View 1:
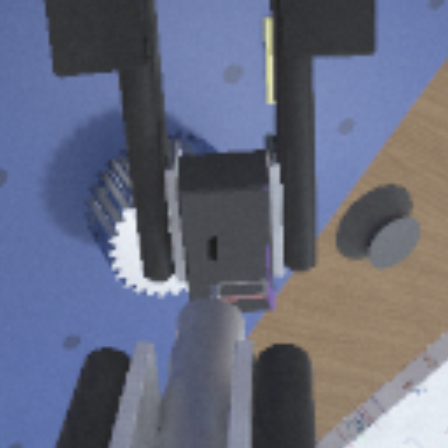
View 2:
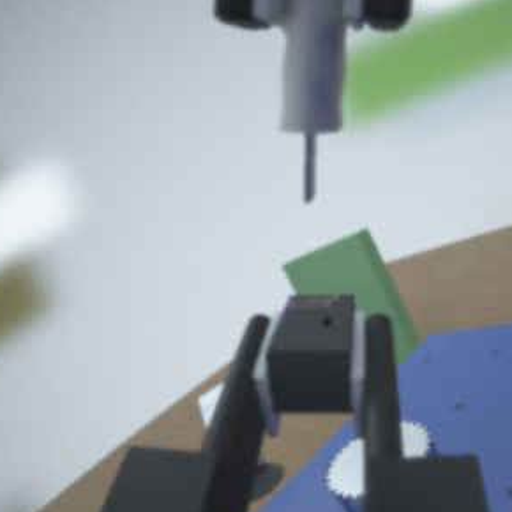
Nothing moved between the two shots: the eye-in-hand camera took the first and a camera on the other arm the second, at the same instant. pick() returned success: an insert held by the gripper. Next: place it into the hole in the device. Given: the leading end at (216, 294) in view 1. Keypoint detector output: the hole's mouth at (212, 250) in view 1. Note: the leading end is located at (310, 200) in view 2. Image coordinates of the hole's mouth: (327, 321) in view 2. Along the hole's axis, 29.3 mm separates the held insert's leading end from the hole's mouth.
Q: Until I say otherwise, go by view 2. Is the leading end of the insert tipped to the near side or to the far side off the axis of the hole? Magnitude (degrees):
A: 9° to the far side
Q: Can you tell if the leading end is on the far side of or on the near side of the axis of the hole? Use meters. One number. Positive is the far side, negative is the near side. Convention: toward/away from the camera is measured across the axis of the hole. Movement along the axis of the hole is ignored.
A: -0.0104
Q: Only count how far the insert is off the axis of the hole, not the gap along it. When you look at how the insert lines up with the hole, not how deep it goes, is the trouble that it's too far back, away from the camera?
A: No
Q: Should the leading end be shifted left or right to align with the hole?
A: Right
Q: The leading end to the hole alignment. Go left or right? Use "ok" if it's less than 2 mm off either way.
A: Right
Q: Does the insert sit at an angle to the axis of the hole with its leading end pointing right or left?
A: Left
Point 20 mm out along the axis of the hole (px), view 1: (213, 311)
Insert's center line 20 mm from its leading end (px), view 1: (207, 361)
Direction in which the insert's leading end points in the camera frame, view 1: [-0.03, -0.58, 0.81]
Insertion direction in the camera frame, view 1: [-0.10, -0.69, 0.72]
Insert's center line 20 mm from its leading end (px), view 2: (313, 90)
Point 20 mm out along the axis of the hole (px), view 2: (324, 235)
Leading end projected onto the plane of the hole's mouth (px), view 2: (317, 343)
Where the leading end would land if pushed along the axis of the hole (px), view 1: (214, 204)
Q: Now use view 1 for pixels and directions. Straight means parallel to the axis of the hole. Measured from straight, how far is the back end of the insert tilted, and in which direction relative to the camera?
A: 8°, toward the camera
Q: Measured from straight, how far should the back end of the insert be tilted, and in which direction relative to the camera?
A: 8°, away from the camera
